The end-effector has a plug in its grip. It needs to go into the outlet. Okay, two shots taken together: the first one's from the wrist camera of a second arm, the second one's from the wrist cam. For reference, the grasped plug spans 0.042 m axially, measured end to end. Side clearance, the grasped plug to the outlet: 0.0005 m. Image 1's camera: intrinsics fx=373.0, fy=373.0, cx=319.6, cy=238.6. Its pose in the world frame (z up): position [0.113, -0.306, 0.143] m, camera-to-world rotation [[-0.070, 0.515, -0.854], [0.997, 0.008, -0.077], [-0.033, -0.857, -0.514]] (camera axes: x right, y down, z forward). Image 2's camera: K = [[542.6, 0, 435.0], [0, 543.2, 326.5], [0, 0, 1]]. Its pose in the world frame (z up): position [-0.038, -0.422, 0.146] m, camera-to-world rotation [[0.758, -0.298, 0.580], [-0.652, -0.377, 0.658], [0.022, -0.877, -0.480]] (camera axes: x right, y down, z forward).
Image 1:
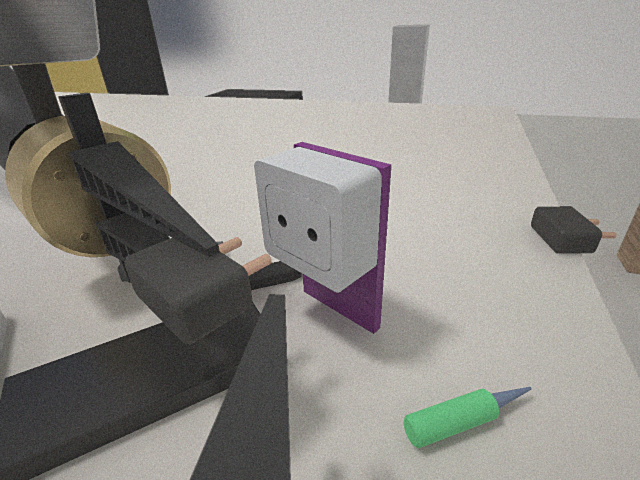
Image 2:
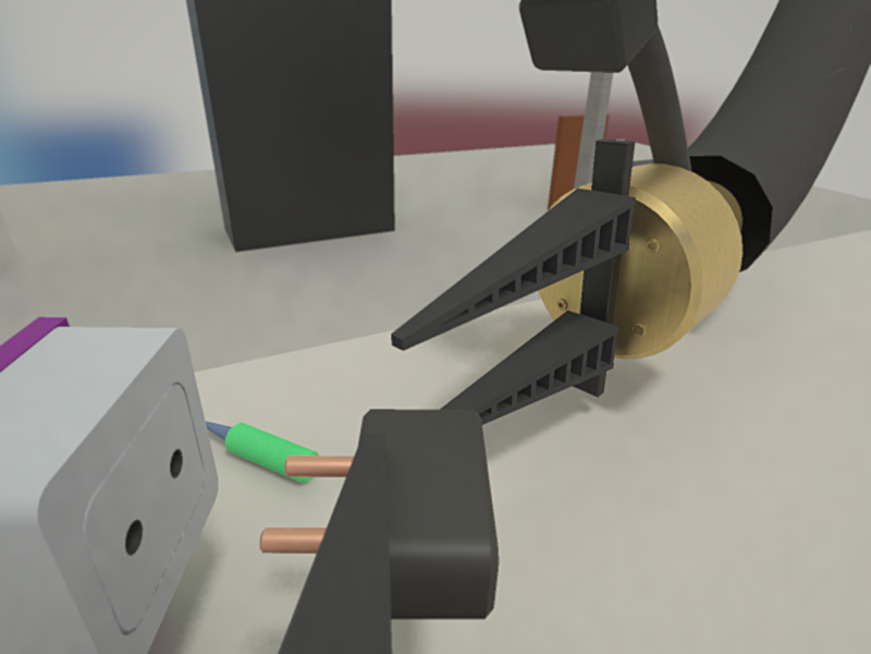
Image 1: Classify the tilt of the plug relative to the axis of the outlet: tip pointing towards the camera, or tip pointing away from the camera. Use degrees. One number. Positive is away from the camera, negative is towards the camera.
0
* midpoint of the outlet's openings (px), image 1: [296, 227]
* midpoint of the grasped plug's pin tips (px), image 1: [253, 249]
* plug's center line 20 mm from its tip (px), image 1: [209, 271]
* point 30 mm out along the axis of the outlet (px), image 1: [239, 256]
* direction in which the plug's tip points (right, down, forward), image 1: [0.70, -0.39, 0.60]
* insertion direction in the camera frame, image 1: [0.69, -0.39, 0.61]
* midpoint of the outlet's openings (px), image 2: [157, 497]
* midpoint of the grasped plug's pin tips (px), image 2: [275, 500]
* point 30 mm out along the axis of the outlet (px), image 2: [310, 498]
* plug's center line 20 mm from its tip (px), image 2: [377, 501]
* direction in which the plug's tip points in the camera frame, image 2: [-1.00, -0.01, -0.02]
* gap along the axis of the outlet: 23.1 mm
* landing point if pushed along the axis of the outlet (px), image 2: [156, 499]
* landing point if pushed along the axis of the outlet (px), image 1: [296, 227]
